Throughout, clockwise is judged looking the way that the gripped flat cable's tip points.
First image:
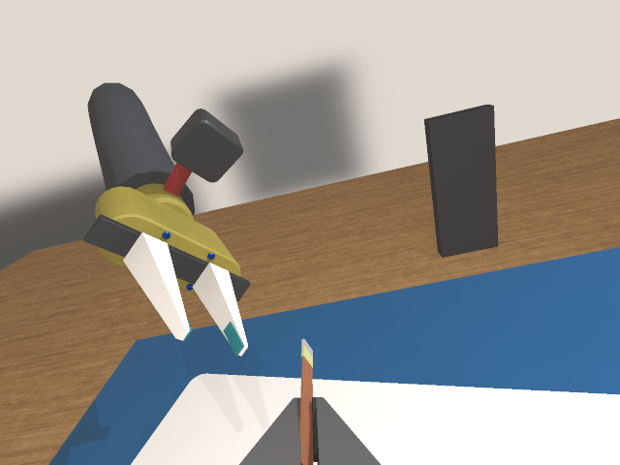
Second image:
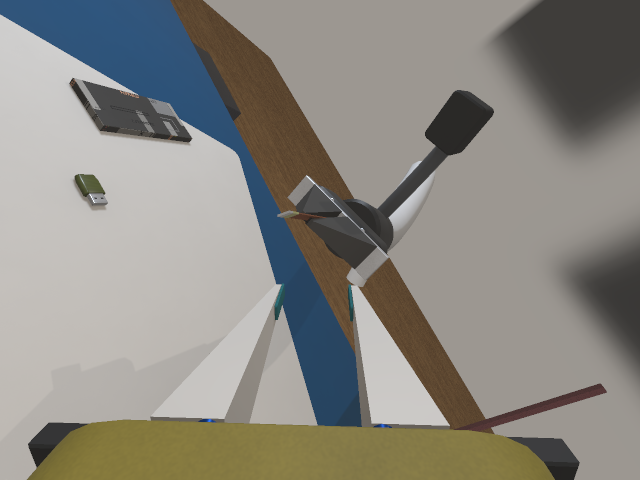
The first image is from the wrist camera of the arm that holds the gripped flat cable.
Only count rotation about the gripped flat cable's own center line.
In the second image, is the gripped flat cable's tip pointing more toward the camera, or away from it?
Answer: toward
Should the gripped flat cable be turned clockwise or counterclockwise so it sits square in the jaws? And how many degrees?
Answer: clockwise, 30 deg
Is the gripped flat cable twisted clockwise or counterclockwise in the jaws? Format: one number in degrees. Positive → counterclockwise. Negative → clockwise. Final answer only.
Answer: 30
